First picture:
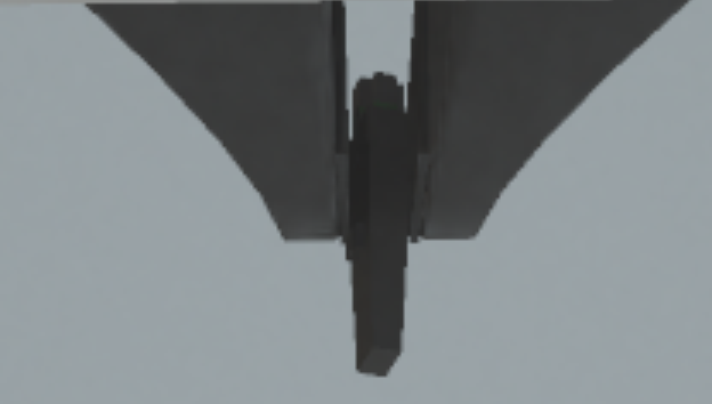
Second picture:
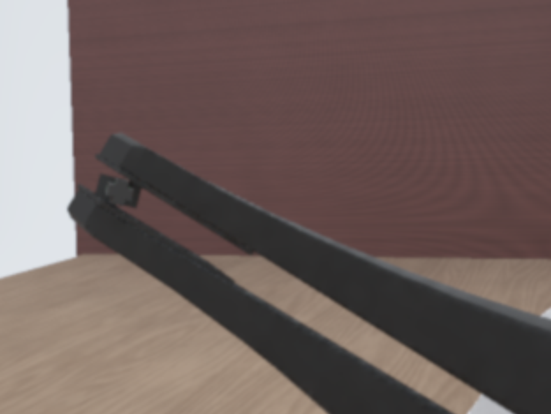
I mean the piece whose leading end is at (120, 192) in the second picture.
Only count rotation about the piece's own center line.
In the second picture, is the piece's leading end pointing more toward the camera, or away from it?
toward
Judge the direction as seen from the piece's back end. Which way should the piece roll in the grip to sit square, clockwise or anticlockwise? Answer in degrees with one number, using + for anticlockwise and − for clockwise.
17
